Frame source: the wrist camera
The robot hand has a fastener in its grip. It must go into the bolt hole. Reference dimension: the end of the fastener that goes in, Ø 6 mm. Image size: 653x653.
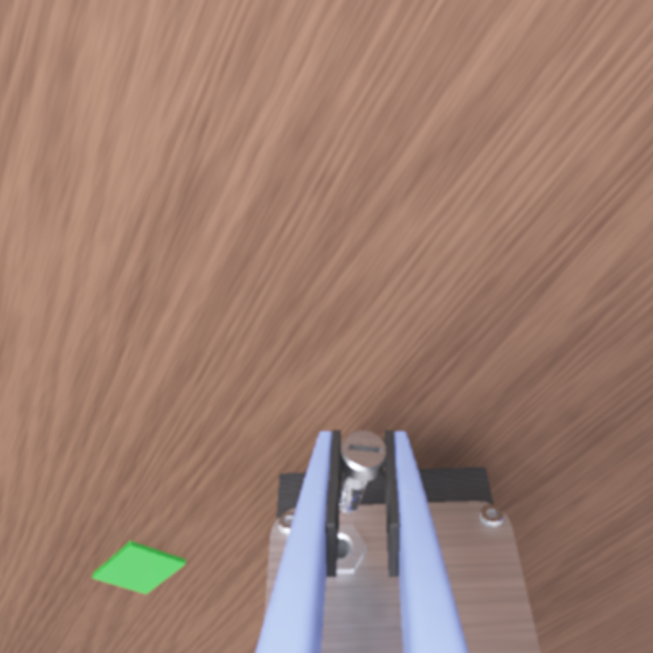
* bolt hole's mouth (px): (339, 546)
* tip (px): (348, 503)
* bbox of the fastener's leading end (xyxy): [337, 493, 358, 513]
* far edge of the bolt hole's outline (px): (338, 536)
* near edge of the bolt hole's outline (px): (339, 557)
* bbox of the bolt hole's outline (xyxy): [327, 536, 350, 557]
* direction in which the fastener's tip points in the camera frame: [-0.17, 0.67, 0.73]
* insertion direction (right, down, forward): [-0.01, 0.73, 0.68]
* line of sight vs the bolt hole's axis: 29.1 degrees
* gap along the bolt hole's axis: 15.7 mm
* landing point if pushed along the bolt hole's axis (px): (349, 534)
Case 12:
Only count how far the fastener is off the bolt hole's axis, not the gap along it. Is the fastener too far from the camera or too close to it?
Too far from the camera, by 3.7 mm.
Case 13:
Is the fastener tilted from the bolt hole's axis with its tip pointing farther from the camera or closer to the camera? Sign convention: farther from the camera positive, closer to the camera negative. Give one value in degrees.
5.0
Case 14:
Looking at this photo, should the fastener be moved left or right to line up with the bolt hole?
It should be moved left.
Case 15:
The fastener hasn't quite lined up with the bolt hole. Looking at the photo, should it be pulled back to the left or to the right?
It should be pulled back to the left.
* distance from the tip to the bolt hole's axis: 4.7 mm
